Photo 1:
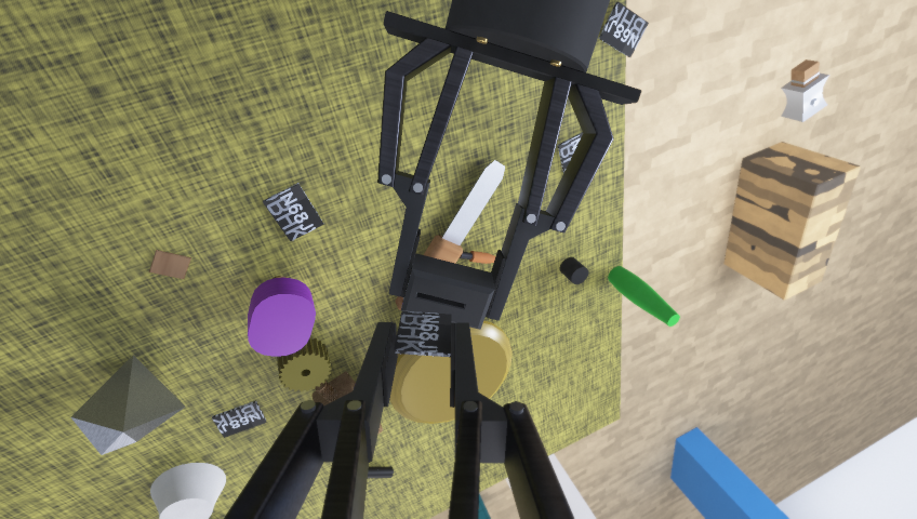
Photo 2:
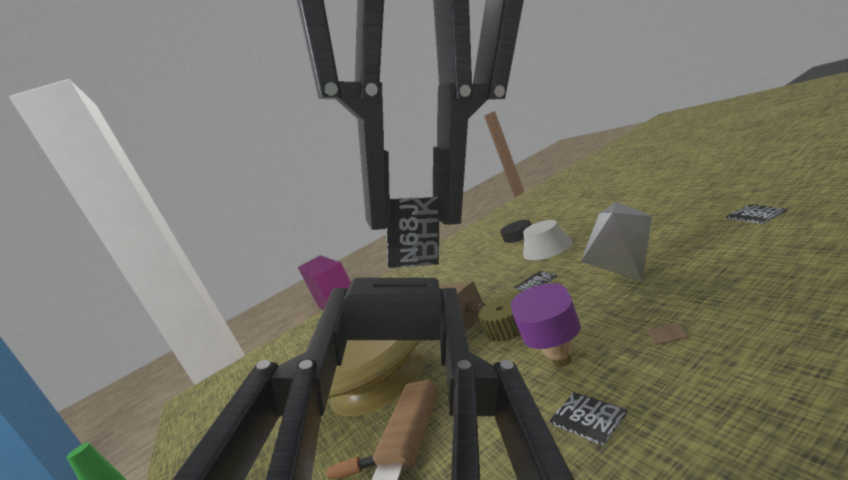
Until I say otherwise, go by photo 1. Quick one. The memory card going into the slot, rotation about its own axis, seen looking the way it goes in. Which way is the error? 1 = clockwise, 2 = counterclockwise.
2
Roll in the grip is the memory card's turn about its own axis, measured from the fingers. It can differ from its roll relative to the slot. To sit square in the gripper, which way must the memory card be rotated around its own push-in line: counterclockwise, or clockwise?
It must be rotated counterclockwise, by 4 degrees.
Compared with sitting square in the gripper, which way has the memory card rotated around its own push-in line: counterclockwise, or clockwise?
It has rotated clockwise, by 4 degrees.
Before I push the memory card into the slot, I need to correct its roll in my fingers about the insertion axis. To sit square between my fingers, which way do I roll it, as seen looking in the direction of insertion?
Counterclockwise
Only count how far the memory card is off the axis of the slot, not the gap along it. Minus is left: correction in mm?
6 mm
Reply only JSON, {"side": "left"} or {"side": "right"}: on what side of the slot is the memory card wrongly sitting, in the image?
{"side": "left"}
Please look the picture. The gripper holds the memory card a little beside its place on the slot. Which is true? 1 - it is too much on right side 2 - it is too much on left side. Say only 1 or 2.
2
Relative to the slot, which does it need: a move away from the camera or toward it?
toward
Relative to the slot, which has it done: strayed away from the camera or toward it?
away
